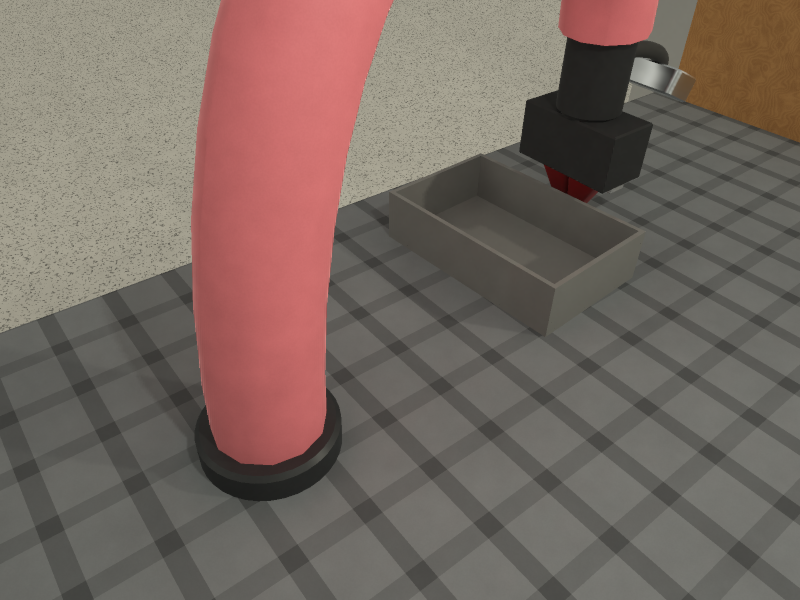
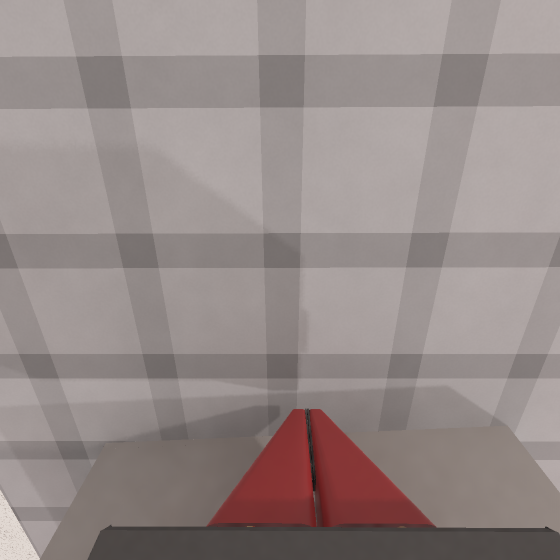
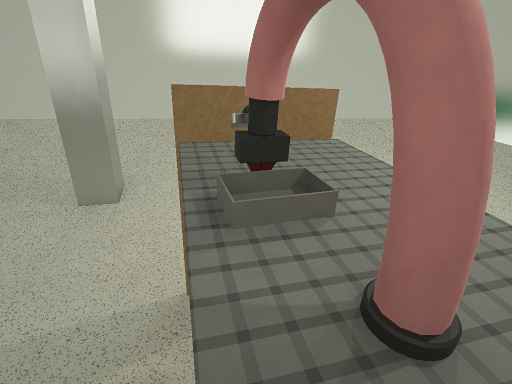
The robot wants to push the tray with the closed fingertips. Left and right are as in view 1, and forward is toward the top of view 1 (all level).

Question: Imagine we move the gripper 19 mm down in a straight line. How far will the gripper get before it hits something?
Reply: About 10 mm
